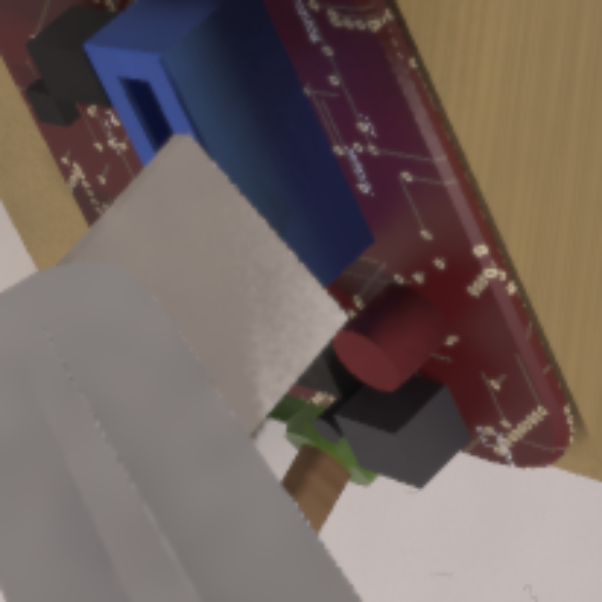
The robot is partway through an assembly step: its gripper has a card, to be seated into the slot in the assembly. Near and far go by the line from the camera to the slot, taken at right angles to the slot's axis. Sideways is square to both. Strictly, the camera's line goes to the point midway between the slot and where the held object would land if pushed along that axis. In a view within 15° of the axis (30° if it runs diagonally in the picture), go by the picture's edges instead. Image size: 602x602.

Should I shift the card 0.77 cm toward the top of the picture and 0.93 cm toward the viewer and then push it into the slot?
No. That move goes the wrong way. Tilt the card's back end 6° toward the top of the picture and 4° toward the viewer, pivoting on its leading end. Roll it 14° clockwise, as seen from its back end. Move the card 0.77 cm toward the top of the picture and 0.93 cm away from the viewer. Then push it straight in.

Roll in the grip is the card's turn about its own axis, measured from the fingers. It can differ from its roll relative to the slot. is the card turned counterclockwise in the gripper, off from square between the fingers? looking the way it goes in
yes

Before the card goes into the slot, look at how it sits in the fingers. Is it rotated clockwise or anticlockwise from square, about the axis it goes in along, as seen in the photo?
It's rotated anticlockwise from square.
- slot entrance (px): (184, 183)
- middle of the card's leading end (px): (262, 224)
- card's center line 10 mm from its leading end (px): (199, 297)
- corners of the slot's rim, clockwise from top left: (121, 79), (147, 83), (246, 285), (219, 278)
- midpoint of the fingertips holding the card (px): (85, 404)
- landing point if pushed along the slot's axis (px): (279, 209)
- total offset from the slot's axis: 1.21 cm
